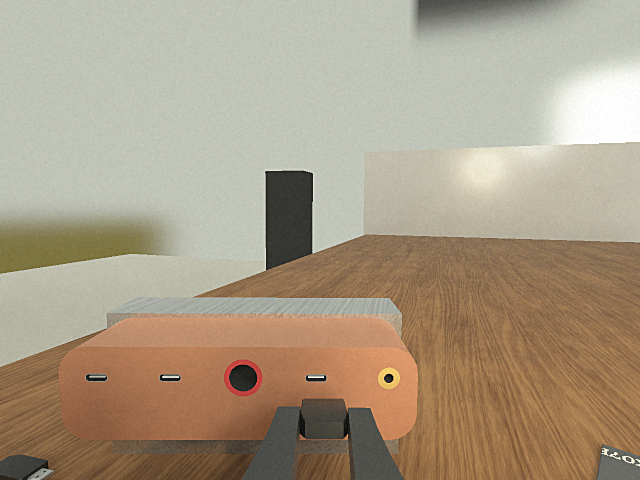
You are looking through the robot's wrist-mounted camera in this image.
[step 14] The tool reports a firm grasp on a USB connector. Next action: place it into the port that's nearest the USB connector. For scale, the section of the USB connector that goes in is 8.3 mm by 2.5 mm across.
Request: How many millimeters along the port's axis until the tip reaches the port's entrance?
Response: 24.5 mm
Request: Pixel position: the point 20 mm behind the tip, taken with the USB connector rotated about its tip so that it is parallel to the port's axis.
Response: (323, 436)
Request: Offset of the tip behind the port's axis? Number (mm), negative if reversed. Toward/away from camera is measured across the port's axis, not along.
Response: -2.7
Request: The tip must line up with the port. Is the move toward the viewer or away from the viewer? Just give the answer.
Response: away
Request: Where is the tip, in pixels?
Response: (322, 402)
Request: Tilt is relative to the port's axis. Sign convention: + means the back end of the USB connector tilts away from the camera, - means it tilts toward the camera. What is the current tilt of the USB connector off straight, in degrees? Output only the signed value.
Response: -15
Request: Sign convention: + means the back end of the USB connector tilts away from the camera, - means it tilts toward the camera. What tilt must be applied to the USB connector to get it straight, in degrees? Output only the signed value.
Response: +15
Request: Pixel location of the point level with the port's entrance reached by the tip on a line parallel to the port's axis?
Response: (321, 371)
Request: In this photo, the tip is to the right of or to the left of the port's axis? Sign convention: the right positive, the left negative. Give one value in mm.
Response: +2.4
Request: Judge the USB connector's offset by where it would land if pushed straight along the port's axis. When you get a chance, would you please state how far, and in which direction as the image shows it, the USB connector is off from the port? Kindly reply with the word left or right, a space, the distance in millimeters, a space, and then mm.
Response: right 2.4 mm
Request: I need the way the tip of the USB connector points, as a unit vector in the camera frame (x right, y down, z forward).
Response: [-0.01, 0.16, 0.99]
